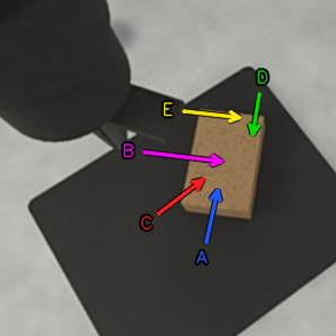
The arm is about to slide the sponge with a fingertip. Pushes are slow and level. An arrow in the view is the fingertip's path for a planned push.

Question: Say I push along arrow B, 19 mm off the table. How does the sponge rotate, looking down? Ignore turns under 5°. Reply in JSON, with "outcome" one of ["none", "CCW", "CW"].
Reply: {"outcome": "none"}
